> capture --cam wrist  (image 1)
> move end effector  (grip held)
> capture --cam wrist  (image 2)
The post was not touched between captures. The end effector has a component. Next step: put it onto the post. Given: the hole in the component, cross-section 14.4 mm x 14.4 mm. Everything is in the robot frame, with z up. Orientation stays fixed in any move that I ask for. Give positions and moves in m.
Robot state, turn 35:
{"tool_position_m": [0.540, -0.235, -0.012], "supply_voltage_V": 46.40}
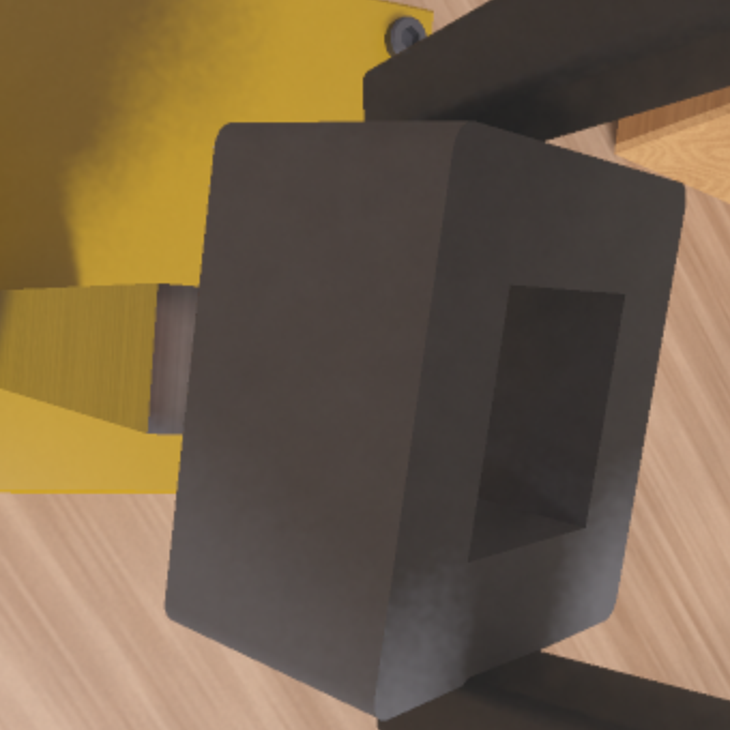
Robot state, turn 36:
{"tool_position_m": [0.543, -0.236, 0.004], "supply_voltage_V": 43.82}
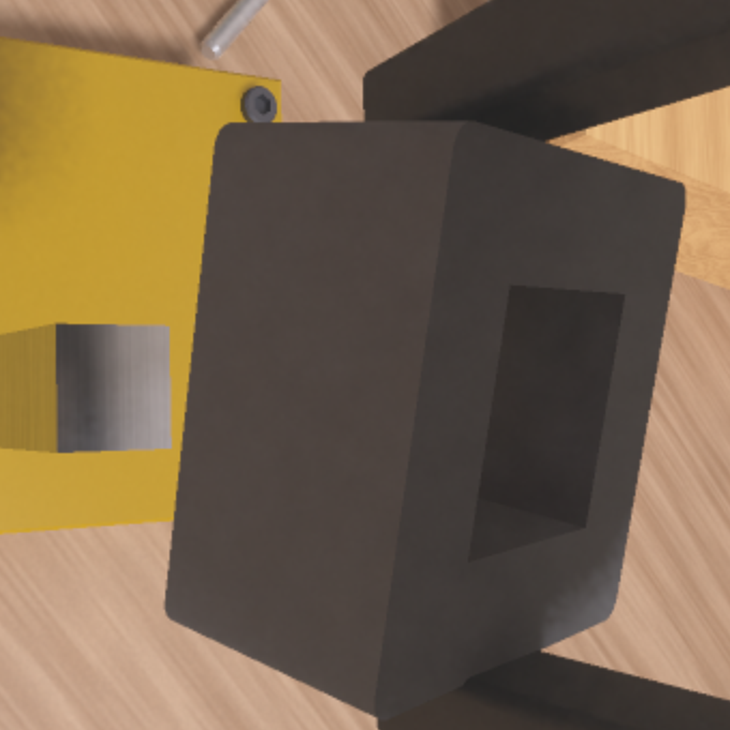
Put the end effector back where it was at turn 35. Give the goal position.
[0.540, -0.235, -0.012]
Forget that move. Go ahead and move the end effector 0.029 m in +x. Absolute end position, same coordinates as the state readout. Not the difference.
[0.572, -0.236, 0.004]
